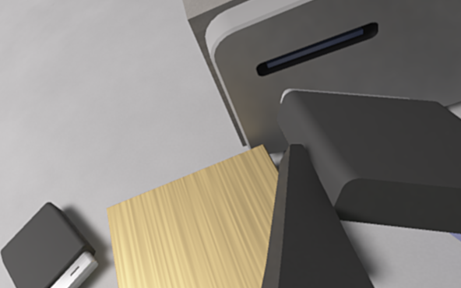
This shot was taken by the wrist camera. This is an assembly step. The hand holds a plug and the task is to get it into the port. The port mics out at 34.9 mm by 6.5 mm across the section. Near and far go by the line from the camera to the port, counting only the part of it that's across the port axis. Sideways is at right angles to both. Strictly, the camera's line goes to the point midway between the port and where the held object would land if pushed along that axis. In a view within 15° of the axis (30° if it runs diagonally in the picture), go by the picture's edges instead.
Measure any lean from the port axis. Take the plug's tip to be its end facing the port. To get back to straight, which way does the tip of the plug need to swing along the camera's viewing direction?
Toward the camera

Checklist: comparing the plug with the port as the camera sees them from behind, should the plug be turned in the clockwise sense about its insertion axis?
No

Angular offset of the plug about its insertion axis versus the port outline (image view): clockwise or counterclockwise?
clockwise

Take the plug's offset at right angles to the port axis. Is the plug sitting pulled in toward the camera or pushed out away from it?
Pushed out away from the camera, 3 mm.

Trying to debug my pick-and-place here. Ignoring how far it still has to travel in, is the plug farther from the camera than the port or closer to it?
Farther

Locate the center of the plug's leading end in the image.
(344, 102)

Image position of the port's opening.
(314, 51)

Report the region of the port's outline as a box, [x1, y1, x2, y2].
[256, 22, 378, 76]

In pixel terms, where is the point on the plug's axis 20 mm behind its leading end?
(378, 139)

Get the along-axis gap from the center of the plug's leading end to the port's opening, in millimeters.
20 mm

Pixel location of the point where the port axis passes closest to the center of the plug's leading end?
(340, 96)

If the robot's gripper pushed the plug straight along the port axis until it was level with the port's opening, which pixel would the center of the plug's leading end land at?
(318, 57)

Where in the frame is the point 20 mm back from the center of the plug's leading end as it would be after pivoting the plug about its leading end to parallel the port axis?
(377, 159)
